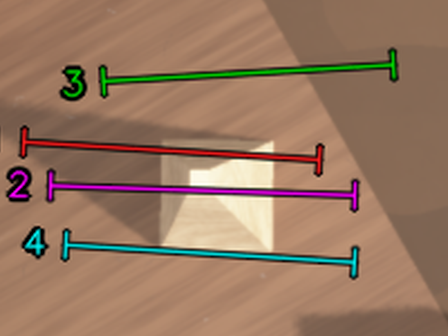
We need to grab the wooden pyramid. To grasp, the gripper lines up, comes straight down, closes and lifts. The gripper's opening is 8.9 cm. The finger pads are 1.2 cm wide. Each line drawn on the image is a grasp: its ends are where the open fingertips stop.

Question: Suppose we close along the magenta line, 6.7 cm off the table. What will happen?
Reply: It's held firmly, and lifts cleanly.
